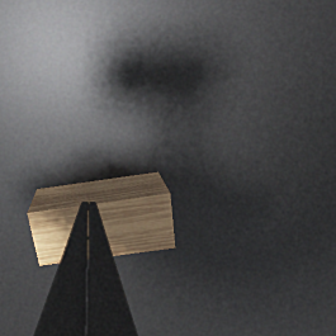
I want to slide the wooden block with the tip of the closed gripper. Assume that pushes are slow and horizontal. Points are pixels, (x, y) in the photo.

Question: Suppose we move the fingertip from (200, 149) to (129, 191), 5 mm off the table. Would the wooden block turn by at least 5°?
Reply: No
